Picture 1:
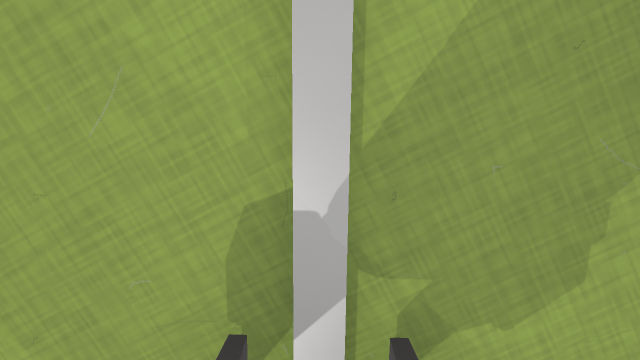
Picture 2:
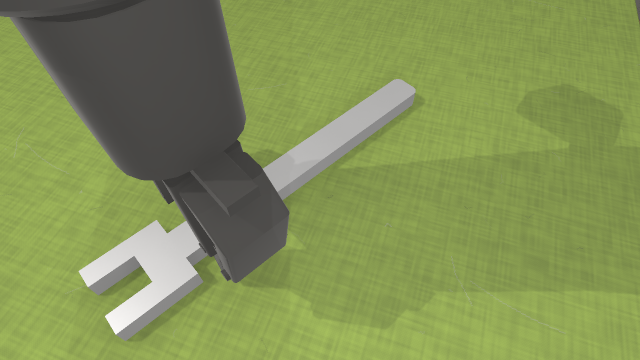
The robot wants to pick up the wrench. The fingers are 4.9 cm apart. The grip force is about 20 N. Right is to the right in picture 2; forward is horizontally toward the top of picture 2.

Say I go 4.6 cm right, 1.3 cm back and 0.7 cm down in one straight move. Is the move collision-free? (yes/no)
no
